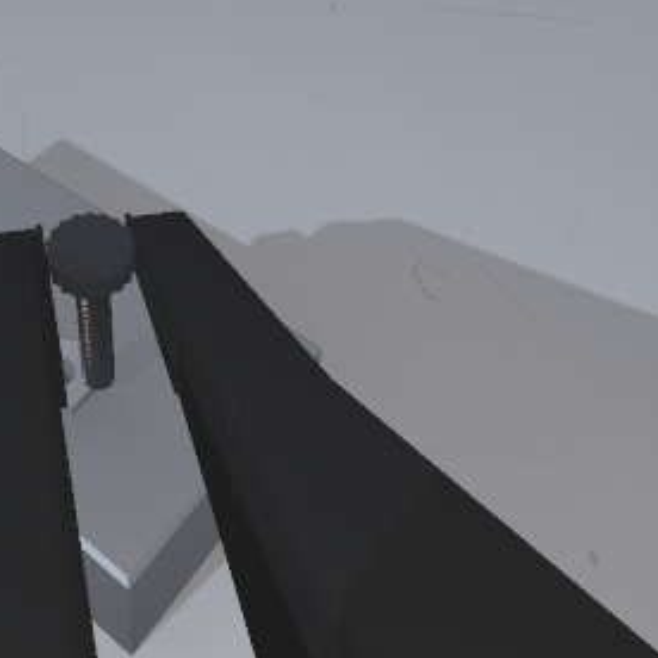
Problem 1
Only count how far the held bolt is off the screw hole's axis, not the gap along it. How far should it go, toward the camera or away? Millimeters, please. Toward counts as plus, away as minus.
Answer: -2.0 mm
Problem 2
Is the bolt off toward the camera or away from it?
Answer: toward
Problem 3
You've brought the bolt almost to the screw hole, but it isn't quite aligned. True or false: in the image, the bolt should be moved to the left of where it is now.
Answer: True
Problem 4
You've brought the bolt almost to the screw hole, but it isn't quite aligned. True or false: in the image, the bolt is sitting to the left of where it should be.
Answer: False
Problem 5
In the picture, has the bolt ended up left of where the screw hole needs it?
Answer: No
